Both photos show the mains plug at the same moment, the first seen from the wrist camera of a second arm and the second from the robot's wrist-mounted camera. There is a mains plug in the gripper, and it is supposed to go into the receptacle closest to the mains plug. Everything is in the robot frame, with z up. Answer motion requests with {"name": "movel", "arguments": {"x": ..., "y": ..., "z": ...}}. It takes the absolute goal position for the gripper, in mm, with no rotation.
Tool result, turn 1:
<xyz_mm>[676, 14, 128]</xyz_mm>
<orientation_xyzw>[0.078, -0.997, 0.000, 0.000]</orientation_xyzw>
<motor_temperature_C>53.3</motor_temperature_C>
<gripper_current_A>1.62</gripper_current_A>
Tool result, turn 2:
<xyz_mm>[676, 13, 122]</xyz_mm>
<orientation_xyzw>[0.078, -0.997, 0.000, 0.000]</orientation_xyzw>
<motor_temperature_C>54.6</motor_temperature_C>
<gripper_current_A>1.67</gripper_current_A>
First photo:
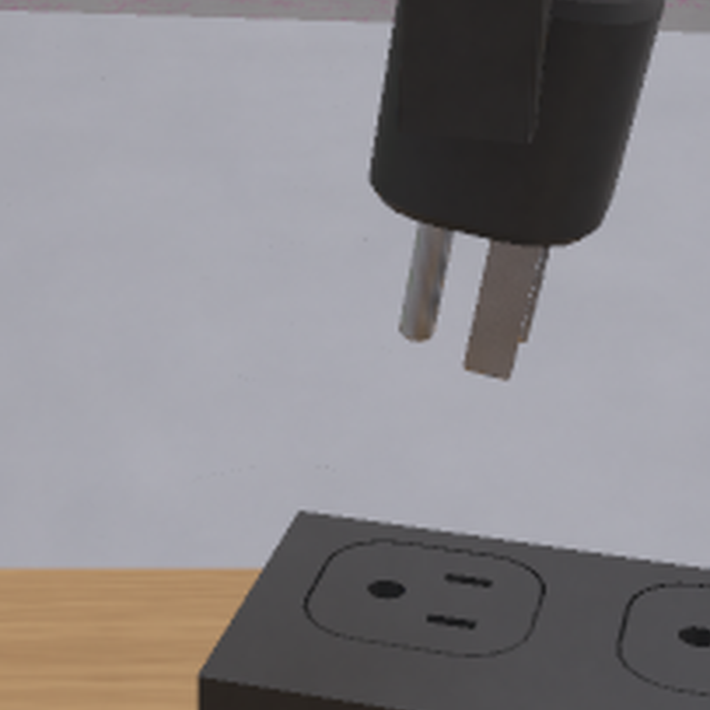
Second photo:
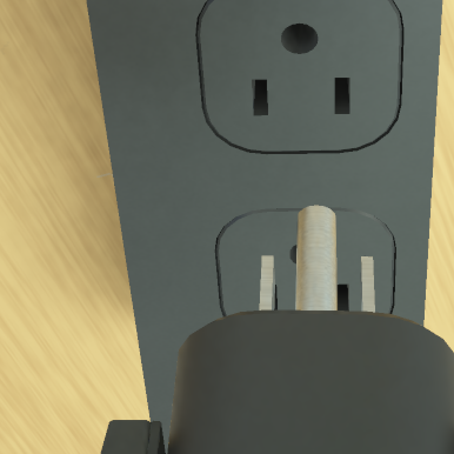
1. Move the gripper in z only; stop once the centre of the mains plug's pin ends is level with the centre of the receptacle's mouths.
{"name": "movel", "arguments": {"x": 676, "y": 13, "z": 86}}
